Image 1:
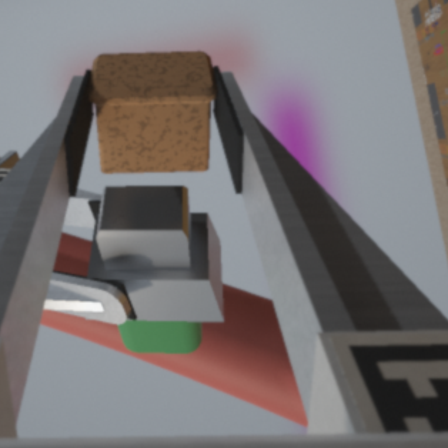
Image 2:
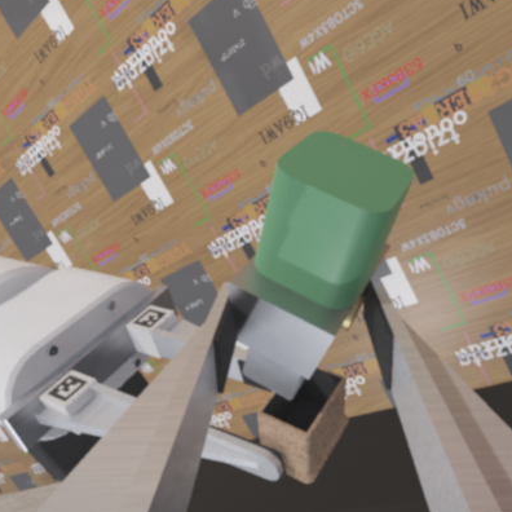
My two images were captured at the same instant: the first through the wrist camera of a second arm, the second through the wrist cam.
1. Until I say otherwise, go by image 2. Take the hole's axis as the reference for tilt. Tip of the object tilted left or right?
Left
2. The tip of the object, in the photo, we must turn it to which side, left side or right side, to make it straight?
right
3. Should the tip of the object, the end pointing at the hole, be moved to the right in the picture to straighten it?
Yes
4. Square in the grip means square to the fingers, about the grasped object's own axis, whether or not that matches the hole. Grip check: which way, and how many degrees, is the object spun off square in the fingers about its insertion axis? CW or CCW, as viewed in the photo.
CW 26°
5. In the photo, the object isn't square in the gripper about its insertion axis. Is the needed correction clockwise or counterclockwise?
Counterclockwise
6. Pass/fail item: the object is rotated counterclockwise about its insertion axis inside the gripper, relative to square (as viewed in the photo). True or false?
False
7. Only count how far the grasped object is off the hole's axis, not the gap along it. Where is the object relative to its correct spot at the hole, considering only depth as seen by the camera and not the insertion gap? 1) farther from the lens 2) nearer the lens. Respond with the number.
2
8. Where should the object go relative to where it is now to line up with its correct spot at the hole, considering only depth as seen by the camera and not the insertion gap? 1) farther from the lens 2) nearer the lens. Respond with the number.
1
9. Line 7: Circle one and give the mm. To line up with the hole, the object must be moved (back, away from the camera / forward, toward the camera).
Back, away from the camera, 1 mm
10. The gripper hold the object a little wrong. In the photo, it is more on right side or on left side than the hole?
Left side
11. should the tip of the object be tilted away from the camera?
no
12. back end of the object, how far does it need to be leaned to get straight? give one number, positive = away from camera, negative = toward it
+4°
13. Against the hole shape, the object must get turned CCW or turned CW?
CW
